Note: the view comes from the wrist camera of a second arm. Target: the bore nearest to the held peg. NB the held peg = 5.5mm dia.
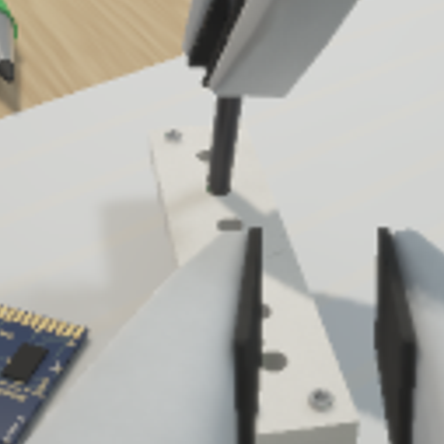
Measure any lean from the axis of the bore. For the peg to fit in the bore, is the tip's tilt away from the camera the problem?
Yes
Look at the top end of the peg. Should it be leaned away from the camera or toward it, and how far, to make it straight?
Away from the camera, 8 degrees
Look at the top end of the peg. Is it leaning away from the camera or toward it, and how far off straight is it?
Toward the camera, 8 degrees
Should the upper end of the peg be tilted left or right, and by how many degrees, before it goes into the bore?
Left, 4 degrees
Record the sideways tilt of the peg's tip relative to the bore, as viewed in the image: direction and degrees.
Left, 4°
